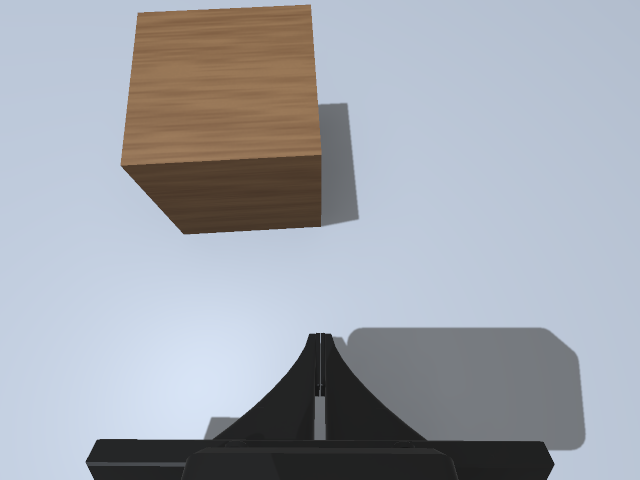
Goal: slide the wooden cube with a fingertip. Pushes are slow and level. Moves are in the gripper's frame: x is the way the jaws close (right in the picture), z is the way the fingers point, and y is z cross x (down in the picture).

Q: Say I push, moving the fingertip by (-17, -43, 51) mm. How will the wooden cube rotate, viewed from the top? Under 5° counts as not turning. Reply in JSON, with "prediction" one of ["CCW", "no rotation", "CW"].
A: {"prediction": "CCW"}

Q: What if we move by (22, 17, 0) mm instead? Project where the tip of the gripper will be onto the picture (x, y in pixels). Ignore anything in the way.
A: (385, 374)
